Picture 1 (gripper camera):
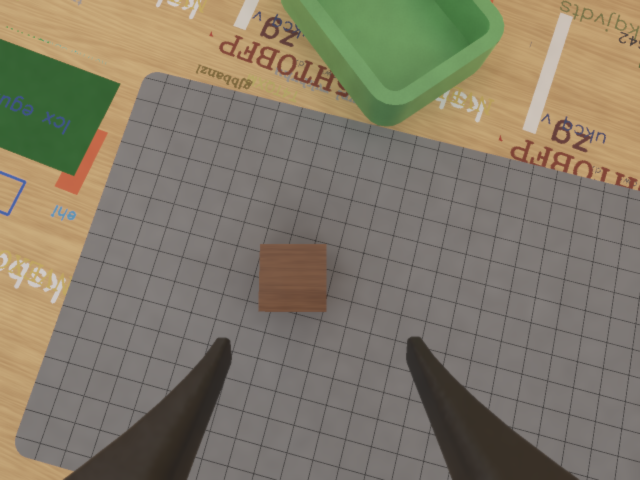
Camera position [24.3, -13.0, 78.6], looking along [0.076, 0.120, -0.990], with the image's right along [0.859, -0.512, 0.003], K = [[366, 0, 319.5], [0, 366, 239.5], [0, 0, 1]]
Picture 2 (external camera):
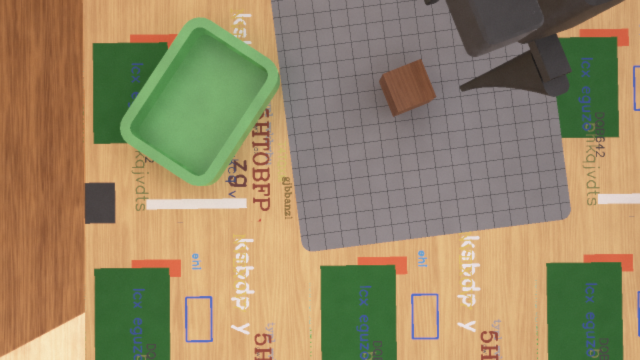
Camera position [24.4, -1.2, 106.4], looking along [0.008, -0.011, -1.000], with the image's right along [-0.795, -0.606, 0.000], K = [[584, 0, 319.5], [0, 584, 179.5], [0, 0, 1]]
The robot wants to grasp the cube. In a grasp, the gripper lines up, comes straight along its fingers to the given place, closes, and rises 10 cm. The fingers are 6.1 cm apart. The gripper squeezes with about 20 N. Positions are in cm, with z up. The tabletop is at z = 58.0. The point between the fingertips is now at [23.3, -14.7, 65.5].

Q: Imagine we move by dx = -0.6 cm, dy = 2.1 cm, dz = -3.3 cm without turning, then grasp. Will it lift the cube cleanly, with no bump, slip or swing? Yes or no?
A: No

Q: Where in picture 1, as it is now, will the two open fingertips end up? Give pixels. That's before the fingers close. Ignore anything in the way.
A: [214, 304] and [352, 303]
